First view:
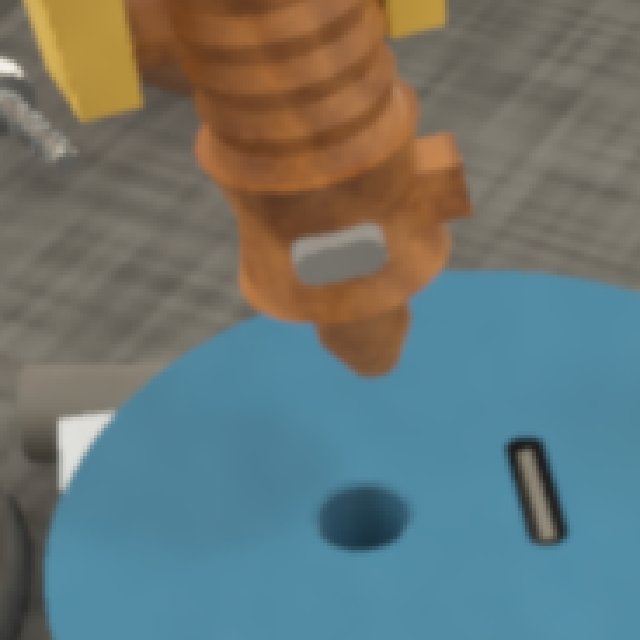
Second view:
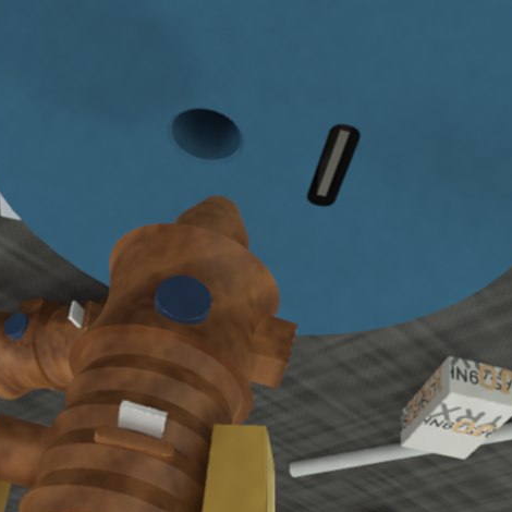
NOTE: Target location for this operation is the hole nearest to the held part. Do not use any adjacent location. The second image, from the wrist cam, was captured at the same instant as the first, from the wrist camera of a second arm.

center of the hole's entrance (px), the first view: (363, 514)
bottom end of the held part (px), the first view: (375, 362)
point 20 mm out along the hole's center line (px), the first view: (349, 406)
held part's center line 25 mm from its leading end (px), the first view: (331, 209)
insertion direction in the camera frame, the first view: [-0.02, 0.69, 0.72]
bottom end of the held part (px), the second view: (220, 209)
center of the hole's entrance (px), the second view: (205, 137)
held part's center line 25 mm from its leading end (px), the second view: (183, 321)
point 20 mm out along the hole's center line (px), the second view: (192, 219)
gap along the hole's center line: 22 mm
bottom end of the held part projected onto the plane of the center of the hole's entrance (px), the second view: (234, 119)
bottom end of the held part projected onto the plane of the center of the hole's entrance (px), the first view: (388, 480)
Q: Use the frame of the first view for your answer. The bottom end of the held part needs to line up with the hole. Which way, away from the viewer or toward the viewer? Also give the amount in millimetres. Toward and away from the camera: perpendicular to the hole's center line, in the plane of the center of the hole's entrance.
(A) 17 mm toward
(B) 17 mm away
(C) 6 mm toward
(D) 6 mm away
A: C
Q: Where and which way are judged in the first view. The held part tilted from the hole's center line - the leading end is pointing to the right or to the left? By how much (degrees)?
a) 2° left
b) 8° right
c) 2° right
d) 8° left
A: b
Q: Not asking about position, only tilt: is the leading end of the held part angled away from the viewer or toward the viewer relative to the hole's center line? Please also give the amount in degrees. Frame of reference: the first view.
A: 2° toward
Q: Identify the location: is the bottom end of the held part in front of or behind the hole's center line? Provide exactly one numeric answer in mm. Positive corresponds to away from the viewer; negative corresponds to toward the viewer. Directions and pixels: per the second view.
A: -6
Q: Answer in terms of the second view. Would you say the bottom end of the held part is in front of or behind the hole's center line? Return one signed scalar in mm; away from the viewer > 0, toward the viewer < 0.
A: -6
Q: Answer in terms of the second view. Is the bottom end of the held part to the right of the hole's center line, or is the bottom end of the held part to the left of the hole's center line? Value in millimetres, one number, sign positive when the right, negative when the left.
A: 5
